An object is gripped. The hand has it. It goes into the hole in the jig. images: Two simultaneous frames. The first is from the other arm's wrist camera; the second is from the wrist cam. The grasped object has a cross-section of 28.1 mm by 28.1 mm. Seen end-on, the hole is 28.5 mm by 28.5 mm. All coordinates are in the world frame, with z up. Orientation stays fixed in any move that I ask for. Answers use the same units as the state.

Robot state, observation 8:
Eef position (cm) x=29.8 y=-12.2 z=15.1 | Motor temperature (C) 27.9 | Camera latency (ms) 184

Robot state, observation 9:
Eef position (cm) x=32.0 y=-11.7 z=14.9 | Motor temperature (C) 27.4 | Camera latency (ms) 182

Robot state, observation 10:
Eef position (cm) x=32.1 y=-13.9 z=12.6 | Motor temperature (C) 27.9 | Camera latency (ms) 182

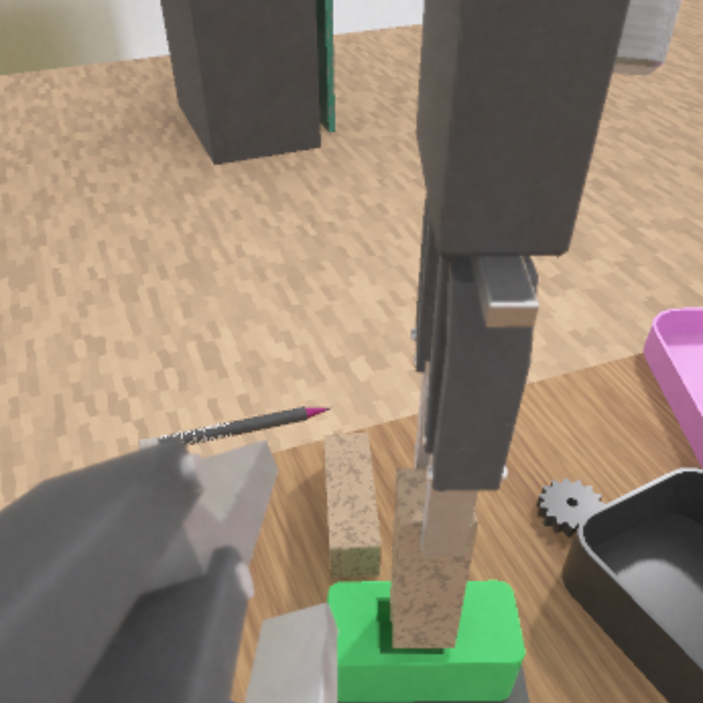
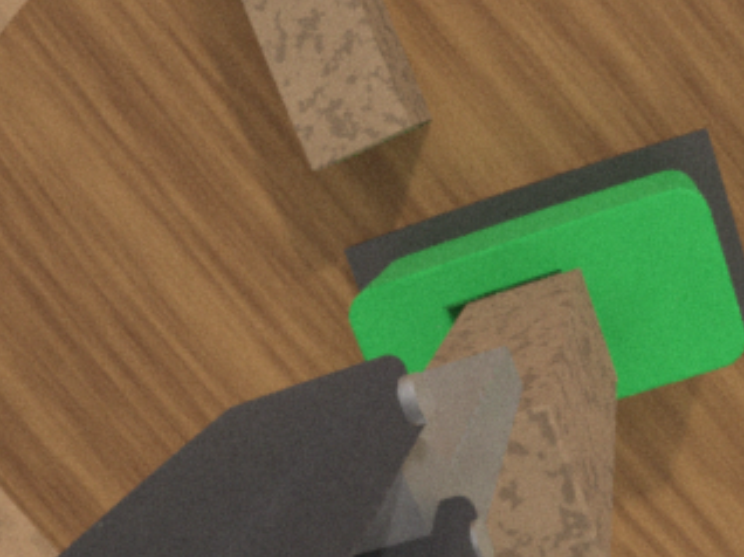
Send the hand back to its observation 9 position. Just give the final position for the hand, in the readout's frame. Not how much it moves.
x=32.0 y=-11.7 z=14.9
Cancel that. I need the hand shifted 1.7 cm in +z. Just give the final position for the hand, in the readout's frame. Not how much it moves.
x=32.1 y=-13.9 z=14.3
